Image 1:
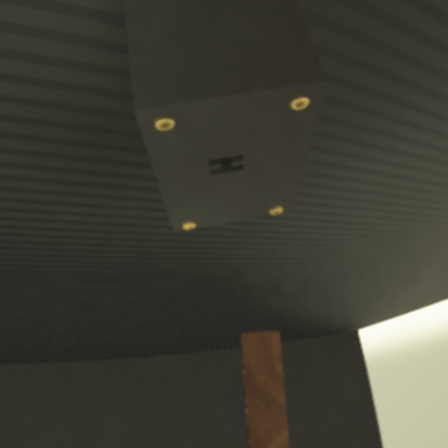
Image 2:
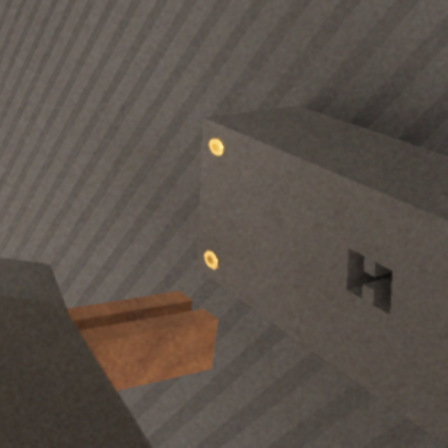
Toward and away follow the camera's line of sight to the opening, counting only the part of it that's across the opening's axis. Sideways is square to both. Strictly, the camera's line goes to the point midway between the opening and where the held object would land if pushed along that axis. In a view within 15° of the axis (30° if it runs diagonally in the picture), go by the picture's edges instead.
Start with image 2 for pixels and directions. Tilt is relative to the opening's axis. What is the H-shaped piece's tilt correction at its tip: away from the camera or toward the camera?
The tip needs 7° toward the camera.
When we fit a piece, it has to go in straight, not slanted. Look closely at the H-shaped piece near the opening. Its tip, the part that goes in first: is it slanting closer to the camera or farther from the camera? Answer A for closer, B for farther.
B
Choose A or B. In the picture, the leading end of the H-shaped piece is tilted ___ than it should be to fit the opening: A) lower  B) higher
A
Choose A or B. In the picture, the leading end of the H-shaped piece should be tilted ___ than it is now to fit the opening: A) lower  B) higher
B
